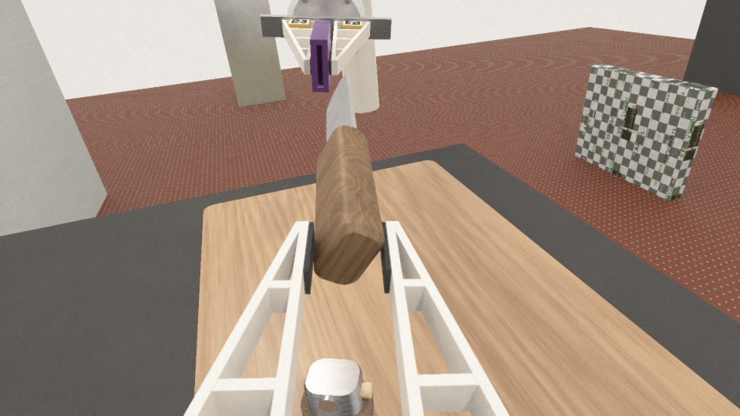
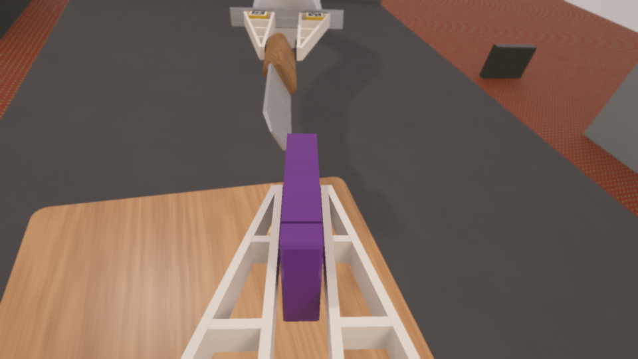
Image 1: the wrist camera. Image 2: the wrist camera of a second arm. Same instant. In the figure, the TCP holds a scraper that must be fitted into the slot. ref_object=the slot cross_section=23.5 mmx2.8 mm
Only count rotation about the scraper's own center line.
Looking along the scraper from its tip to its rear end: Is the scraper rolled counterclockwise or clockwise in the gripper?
Counterclockwise
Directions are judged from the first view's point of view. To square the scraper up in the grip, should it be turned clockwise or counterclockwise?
Counterclockwise
